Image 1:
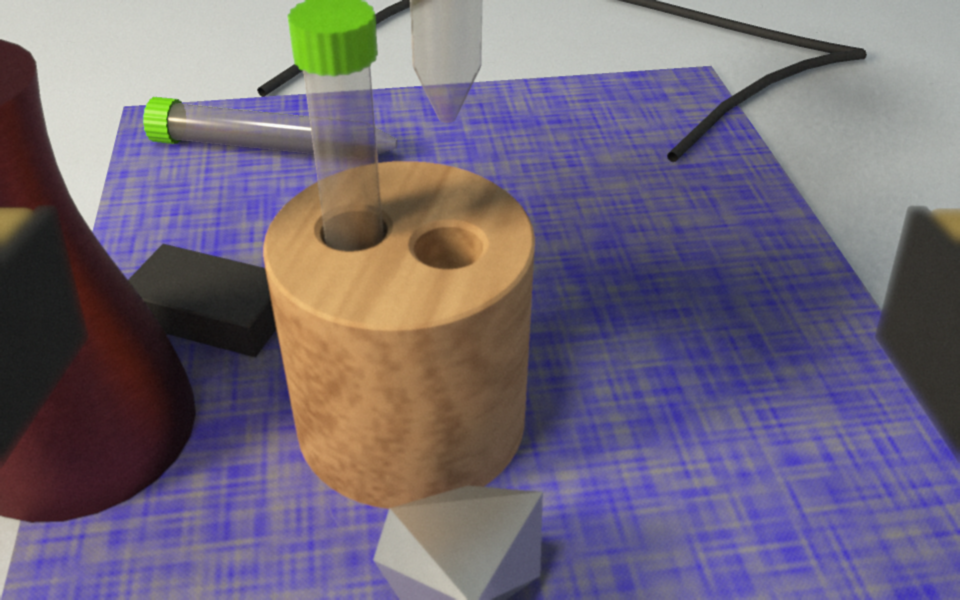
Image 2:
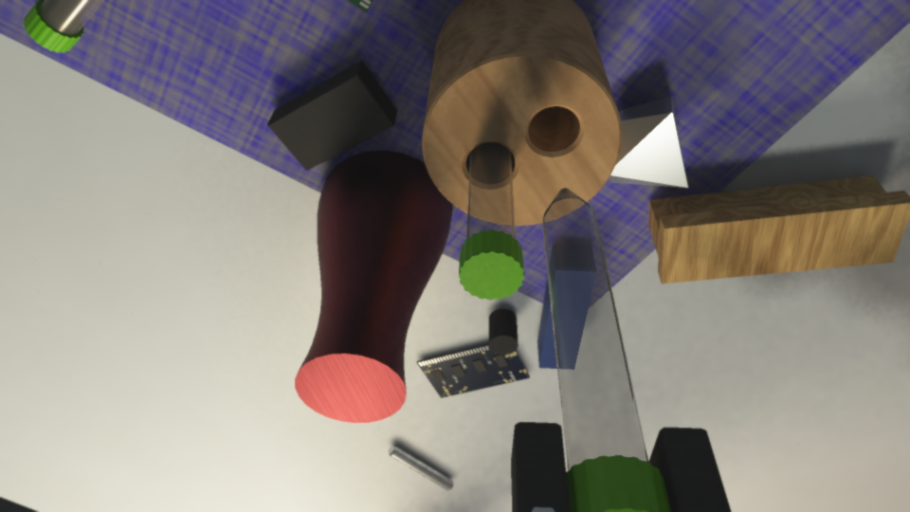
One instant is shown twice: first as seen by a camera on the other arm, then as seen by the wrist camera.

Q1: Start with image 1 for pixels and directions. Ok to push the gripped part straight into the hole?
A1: Yes. It's lined up and straight, so slide it straight in.
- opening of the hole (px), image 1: [448, 243]
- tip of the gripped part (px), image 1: [447, 118]
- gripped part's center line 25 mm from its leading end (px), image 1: [446, 11]
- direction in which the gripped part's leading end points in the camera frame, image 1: [-0.02, 0.75, 0.66]
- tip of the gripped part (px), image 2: [564, 193]
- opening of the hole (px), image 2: [554, 131]
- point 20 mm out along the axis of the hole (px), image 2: [559, 164]
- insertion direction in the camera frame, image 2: [0.04, -0.65, 0.76]
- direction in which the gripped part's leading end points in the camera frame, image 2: [0.04, -0.64, 0.77]
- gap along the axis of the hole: 35.6 mm
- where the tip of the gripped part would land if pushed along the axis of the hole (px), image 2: [555, 131]
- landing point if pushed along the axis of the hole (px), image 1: [449, 243]
